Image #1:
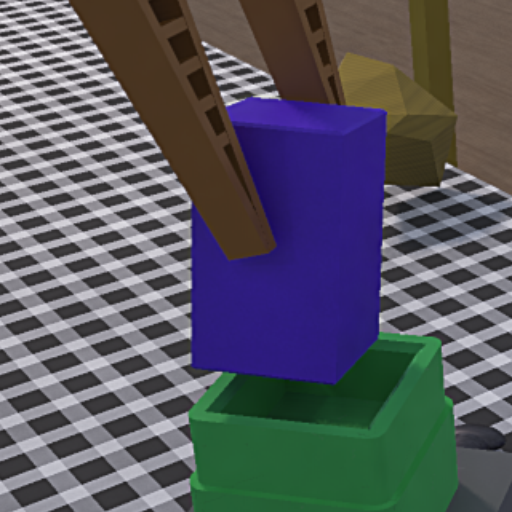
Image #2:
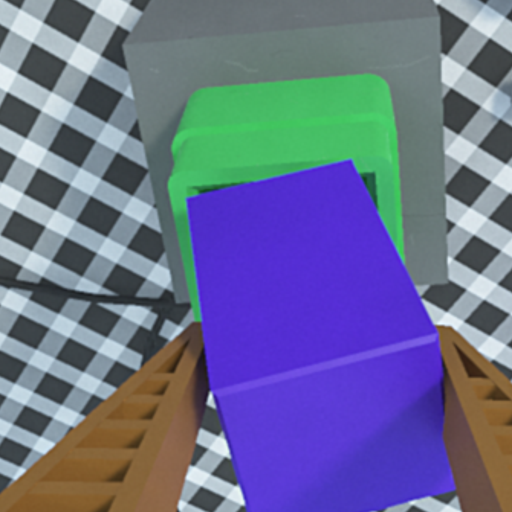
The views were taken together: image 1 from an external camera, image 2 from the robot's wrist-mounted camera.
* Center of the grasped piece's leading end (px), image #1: (288, 354)
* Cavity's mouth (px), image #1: (319, 376)
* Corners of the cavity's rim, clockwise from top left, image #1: (279, 333), (416, 346), (365, 424), (216, 408)
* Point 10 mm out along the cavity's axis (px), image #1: (316, 340)
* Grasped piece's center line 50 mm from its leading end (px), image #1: (292, 153)
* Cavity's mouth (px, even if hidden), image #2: (290, 259)
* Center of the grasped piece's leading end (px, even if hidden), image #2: (283, 245)
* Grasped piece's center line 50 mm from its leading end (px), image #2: (331, 405)
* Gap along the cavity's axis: 5.6 mm
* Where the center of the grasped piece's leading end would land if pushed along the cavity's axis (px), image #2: (284, 231)
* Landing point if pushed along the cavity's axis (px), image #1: (290, 374)

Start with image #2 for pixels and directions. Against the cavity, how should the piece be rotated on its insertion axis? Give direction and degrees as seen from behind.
Clockwise 4°

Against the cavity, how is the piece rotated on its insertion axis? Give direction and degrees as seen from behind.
Anticlockwise 4°

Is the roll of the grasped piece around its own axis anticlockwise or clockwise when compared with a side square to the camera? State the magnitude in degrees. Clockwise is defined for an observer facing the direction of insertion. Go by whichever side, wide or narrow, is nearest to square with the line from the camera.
Clockwise, 4 deg

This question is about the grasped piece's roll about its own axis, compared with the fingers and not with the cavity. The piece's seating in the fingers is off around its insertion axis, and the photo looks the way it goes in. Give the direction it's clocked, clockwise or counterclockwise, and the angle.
counterclockwise, 10°

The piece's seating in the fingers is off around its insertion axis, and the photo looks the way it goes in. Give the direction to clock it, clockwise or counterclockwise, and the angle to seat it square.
clockwise, 10°

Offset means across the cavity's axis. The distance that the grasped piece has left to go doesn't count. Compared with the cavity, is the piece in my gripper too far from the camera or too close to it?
It's too close to the camera.

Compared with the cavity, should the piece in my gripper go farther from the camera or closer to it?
It should go farther from the camera.

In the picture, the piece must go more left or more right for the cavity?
More right

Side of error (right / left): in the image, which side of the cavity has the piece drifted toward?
Left

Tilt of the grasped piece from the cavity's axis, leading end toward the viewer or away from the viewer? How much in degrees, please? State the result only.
0 deg
